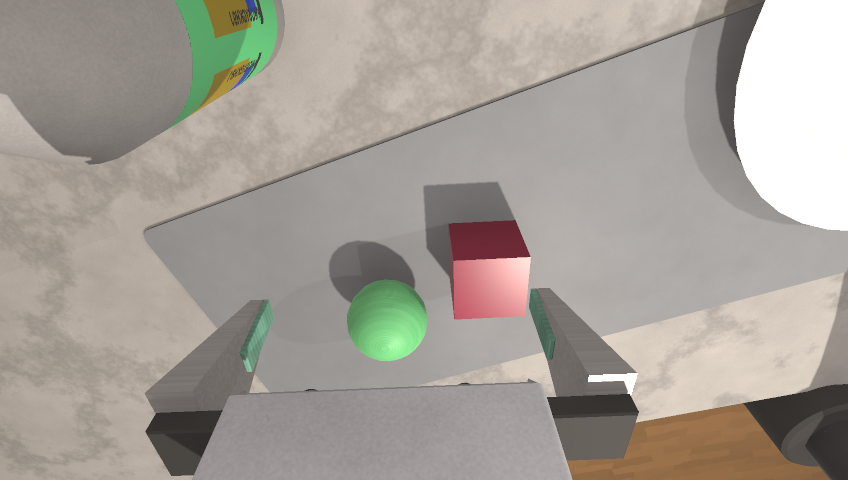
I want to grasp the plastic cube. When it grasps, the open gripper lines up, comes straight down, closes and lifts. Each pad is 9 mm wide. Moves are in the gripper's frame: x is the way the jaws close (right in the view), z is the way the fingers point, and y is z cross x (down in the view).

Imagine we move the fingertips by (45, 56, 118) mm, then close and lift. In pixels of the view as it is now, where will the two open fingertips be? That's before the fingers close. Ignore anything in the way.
(412, 253) and (551, 247)

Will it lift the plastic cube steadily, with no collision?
Yes.
